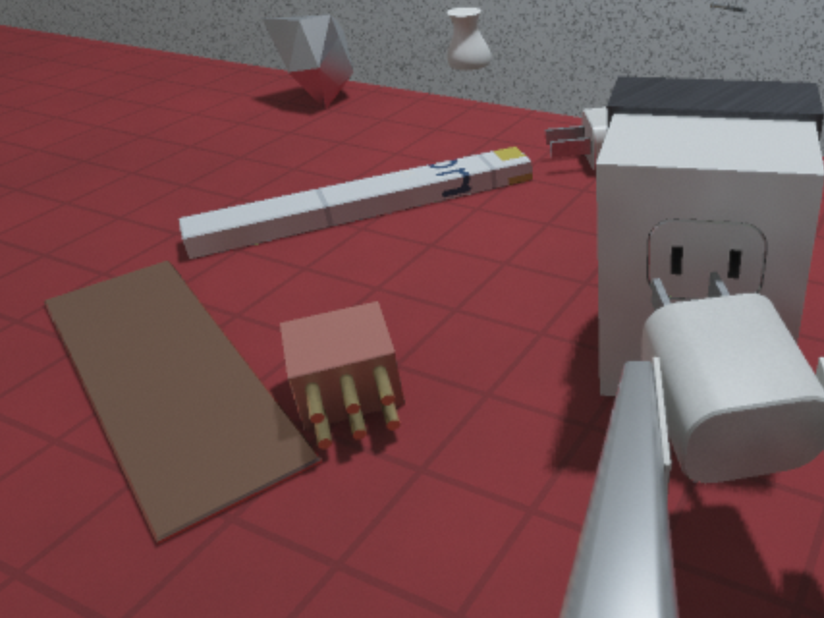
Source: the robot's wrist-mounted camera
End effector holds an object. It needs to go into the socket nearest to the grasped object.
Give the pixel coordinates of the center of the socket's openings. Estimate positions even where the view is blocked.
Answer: (705,262)
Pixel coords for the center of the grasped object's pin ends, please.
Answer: (683,286)
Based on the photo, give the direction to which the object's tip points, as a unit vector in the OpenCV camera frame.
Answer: [-0.20, -0.63, 0.75]
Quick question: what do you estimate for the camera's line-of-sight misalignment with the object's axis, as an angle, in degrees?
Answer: 41 degrees
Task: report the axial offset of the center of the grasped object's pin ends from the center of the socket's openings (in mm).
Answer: 7 mm
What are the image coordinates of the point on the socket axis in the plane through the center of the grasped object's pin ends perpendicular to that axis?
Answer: (704,278)
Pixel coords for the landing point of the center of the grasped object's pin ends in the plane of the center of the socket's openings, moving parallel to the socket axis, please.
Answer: (685,269)
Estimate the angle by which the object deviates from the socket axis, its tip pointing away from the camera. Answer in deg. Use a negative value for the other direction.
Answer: -4
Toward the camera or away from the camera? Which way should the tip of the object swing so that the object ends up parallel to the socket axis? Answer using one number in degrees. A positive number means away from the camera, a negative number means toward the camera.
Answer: 4
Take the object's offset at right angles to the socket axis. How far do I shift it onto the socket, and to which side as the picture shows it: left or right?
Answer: 4 mm to the right
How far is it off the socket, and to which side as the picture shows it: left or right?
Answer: 4 mm to the left
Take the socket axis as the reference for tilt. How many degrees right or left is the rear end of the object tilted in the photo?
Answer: 20° right.
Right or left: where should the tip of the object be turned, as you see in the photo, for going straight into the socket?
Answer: right
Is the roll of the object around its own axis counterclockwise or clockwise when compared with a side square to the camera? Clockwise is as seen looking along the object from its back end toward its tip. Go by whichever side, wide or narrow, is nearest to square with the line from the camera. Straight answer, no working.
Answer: Clockwise
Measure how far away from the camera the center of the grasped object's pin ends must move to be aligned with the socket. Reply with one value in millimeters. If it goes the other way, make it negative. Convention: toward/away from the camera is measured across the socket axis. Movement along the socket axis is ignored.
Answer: -2
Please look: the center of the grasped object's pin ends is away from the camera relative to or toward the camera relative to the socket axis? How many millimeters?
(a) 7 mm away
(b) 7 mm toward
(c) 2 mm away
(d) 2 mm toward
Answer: c
